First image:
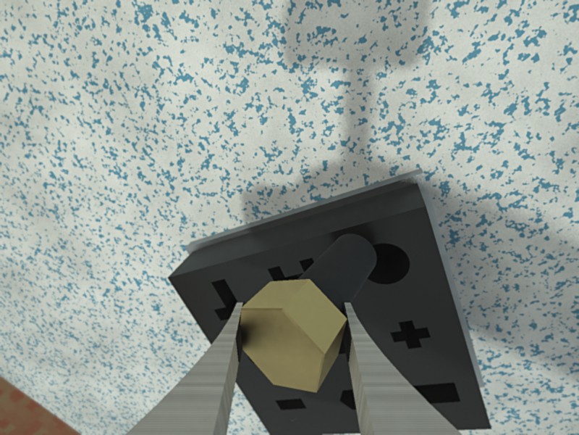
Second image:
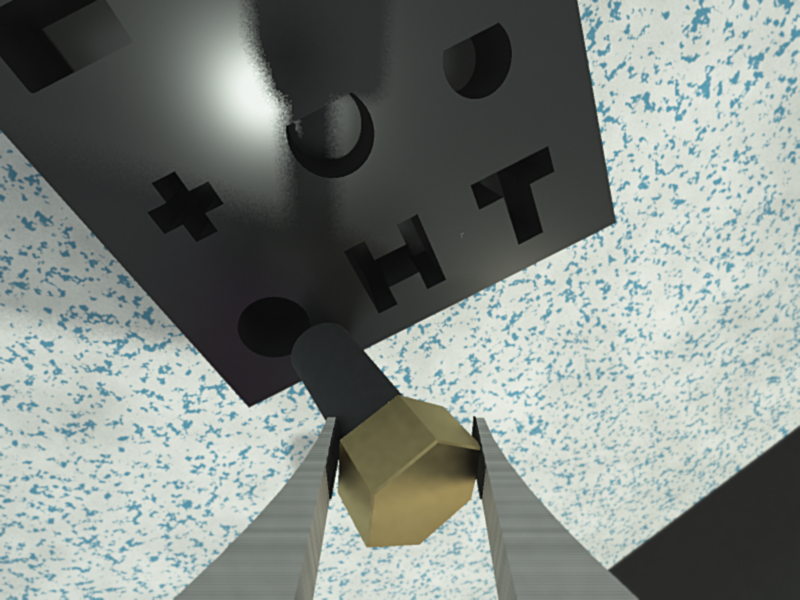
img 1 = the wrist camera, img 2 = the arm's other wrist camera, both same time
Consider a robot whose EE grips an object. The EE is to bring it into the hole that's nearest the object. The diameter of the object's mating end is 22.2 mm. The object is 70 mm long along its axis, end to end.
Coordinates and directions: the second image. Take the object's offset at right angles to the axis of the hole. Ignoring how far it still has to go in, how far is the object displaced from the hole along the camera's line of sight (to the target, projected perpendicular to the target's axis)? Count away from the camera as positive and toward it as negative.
+6 mm
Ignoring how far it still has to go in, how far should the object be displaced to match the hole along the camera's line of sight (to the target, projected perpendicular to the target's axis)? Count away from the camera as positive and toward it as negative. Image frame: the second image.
-6 mm
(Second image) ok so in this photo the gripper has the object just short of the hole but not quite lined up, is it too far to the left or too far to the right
too far to the right
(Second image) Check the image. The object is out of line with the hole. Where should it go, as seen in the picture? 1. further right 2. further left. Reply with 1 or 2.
2
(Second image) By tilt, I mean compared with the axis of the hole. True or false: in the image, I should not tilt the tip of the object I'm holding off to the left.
True
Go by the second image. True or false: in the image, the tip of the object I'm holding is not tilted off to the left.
False
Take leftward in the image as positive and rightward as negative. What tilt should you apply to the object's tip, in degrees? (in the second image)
-18°
